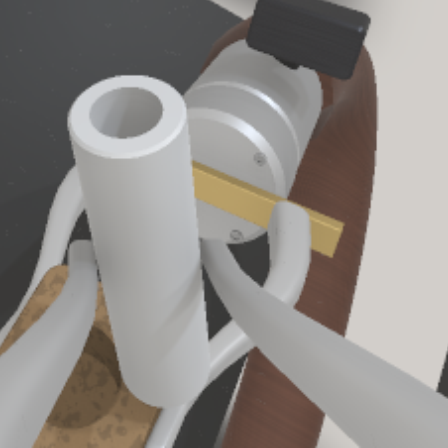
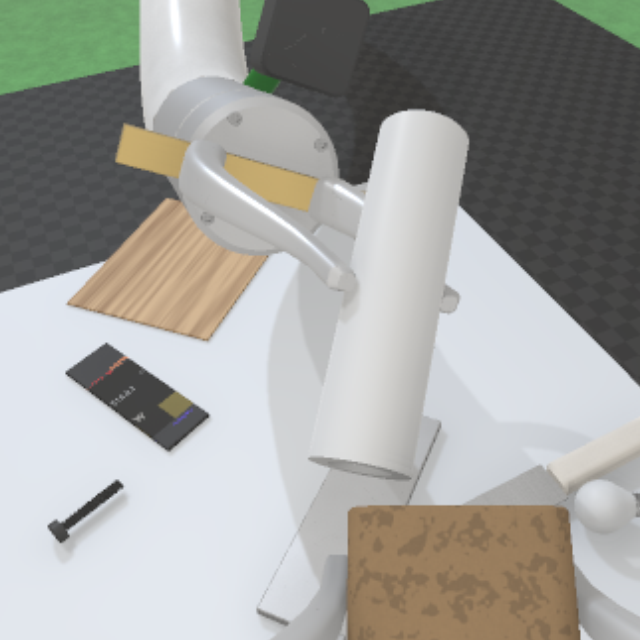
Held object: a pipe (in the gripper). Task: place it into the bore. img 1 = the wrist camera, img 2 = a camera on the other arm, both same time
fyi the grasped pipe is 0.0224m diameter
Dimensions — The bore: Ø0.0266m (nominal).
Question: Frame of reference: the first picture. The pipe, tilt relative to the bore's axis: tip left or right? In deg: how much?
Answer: Right, 9 degrees
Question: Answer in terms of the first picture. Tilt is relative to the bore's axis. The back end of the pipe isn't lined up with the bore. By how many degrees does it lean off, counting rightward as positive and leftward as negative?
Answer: -9°
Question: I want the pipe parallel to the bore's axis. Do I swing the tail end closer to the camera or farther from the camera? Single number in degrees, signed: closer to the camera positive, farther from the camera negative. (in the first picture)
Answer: 6
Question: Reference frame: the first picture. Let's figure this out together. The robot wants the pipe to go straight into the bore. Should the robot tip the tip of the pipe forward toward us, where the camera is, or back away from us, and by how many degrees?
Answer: Back away from us, 6 degrees.
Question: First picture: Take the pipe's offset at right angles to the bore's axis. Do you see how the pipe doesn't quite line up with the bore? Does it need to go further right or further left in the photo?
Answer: It needs to go further left.
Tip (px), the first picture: (164, 361)
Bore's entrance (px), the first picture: (70, 369)
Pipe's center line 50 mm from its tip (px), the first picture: (144, 229)
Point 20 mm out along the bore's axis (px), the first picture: (70, 332)
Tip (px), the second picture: (359, 469)
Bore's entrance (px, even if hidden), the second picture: (457, 517)
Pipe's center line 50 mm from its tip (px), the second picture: (400, 256)
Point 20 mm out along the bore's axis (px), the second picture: (453, 426)
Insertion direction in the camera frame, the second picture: [0.00, 0.93, -0.36]
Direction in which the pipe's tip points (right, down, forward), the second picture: [-0.19, 0.93, -0.33]
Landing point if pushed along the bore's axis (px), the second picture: (359, 512)
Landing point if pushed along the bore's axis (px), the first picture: (162, 377)
